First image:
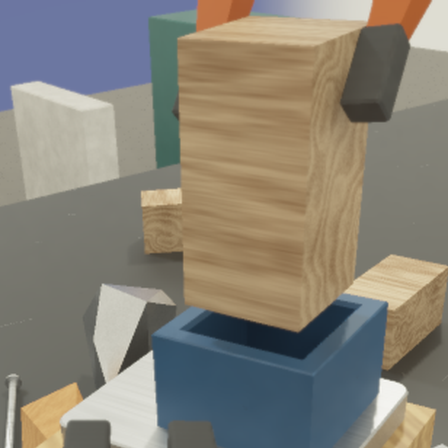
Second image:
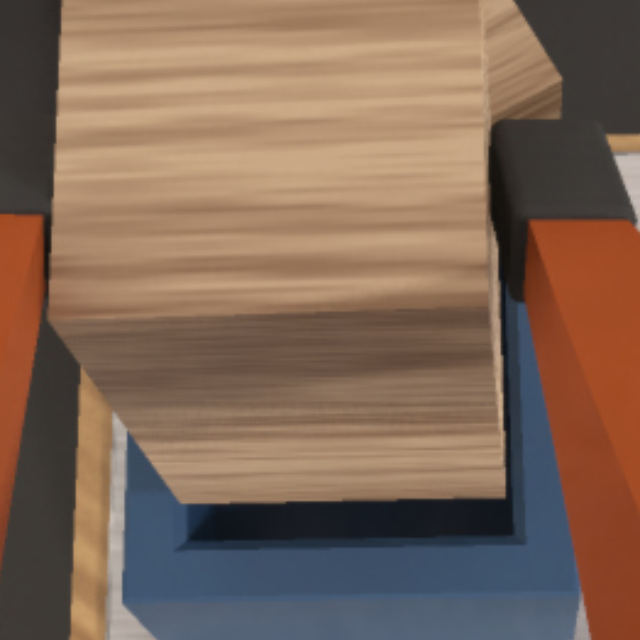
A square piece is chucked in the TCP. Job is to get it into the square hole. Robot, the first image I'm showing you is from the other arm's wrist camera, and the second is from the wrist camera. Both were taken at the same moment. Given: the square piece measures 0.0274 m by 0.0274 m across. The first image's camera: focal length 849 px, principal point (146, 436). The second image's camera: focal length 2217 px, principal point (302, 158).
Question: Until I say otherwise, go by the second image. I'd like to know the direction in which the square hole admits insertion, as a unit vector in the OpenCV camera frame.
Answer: [0.09, 0.36, 0.93]

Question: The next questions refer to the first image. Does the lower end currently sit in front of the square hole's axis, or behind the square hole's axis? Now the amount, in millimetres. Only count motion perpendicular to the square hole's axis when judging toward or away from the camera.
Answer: 1.1 mm in front

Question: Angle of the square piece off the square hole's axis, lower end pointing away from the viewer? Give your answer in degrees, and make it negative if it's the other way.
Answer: 0

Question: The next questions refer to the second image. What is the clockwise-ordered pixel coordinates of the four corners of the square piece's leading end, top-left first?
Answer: (187, 201), (495, 190), (506, 497), (180, 504)

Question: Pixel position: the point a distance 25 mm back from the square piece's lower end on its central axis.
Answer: (312, 251)

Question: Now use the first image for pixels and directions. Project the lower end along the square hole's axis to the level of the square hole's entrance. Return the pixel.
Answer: (269, 319)

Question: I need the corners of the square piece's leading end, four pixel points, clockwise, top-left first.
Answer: (184, 304), (246, 261), (353, 283), (298, 332)

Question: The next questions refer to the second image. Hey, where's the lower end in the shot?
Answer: (341, 344)

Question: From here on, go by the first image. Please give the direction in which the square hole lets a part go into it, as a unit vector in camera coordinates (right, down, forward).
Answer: [0.06, 0.83, 0.55]

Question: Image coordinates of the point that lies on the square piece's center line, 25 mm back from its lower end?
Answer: (273, 181)

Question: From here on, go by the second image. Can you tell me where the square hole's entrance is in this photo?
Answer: (347, 377)

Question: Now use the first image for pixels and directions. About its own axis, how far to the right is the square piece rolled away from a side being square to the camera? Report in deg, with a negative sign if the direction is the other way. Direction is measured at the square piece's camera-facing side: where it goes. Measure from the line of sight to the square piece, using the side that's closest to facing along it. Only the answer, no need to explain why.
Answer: -27

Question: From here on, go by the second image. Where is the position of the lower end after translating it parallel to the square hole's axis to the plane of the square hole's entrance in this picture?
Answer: (346, 363)

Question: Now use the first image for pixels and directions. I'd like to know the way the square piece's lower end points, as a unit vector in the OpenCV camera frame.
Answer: [0.05, 0.83, 0.55]

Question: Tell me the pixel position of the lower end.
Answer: (270, 293)

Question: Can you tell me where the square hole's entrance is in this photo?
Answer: (272, 316)

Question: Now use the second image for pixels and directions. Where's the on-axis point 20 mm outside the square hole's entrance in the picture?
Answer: (329, 310)
